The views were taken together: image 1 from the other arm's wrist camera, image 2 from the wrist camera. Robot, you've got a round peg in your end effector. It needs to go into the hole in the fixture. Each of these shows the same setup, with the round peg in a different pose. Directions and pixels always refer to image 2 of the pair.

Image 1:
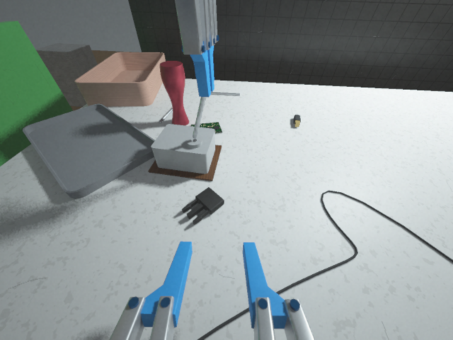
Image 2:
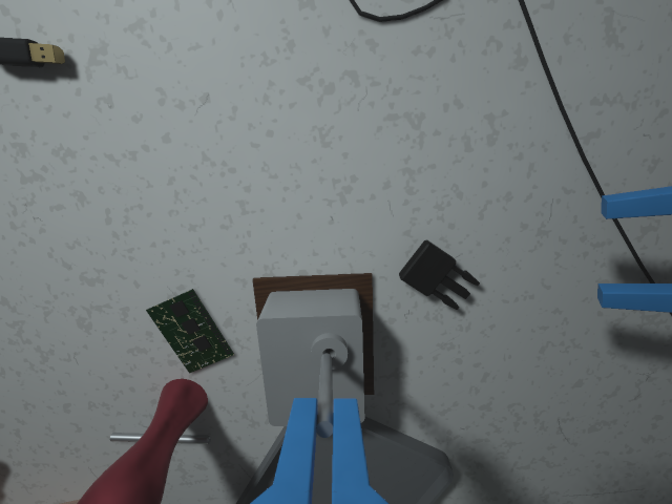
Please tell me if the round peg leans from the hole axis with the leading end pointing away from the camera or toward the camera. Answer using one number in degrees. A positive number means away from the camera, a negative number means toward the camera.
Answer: 16
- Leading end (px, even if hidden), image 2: x=326, y=357

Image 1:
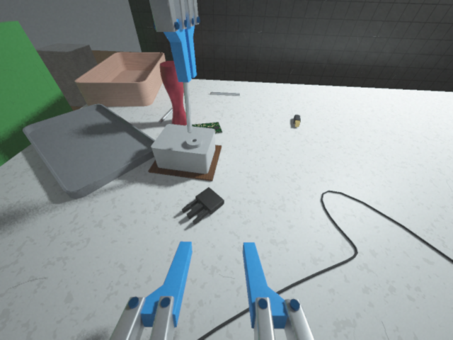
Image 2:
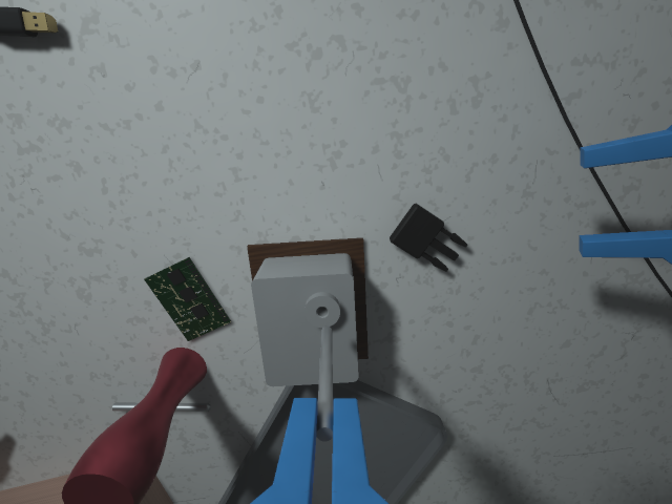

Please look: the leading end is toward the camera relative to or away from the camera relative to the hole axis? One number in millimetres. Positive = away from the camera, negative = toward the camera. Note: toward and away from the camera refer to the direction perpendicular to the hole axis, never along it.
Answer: 2.9

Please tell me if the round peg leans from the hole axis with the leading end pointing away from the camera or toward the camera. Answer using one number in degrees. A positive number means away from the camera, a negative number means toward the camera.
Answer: 3
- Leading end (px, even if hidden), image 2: x=326, y=328

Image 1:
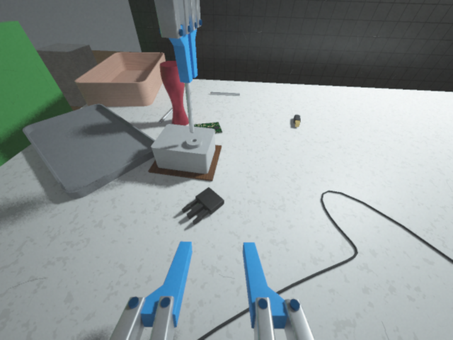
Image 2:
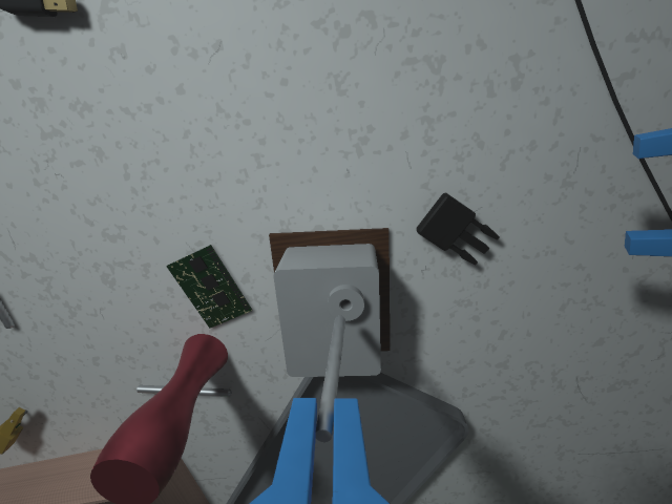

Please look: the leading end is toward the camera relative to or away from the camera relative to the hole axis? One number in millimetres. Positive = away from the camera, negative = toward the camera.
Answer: 2.5

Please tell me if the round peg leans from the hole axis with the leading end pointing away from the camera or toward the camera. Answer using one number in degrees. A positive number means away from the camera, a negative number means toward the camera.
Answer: 0
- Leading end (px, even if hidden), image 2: x=340, y=318

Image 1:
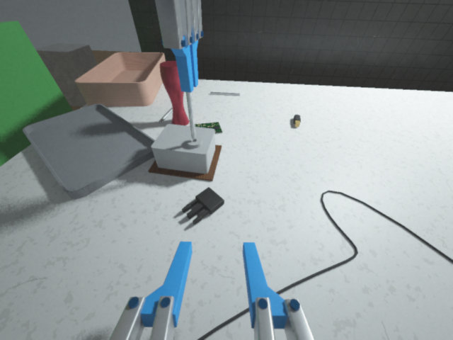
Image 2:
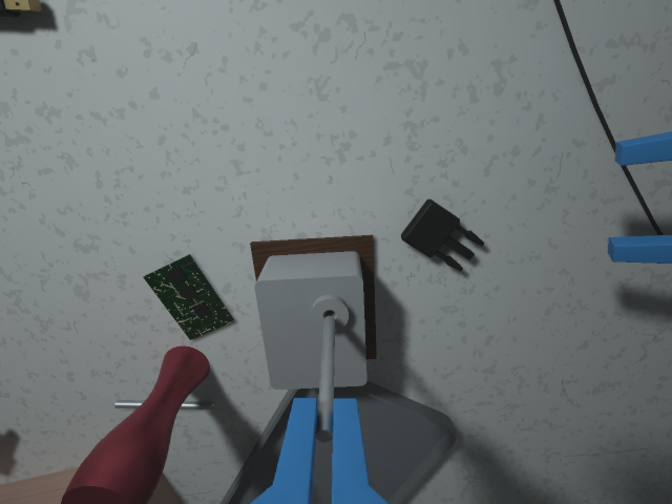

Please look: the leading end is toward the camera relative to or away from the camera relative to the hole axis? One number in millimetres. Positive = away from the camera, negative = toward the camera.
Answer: 0.0

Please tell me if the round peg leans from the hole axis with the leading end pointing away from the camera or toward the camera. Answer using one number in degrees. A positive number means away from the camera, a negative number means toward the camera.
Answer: 0
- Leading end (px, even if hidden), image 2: x=329, y=318

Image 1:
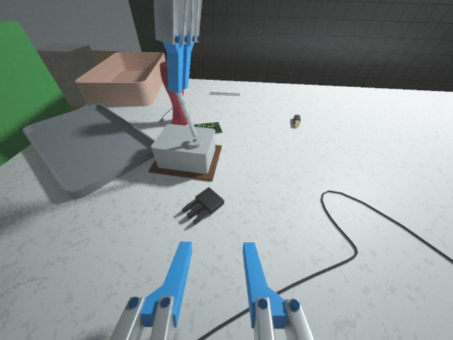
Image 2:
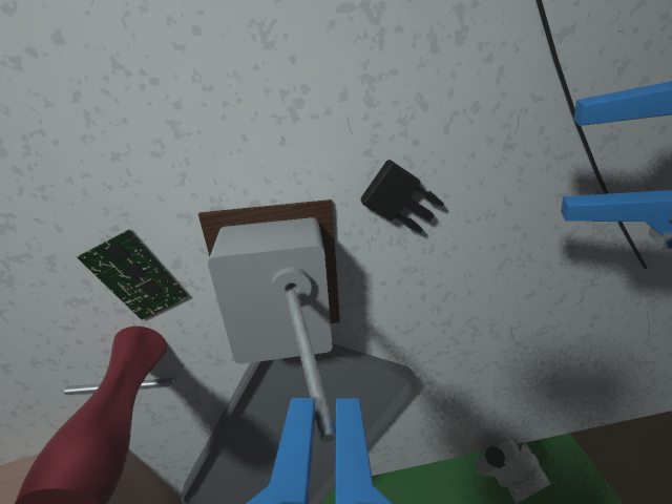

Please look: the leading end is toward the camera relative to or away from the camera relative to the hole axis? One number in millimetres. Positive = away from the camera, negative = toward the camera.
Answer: -2.2

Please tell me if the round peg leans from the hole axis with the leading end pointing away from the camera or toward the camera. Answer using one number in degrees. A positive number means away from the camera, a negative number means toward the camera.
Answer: -9
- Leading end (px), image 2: x=290, y=291
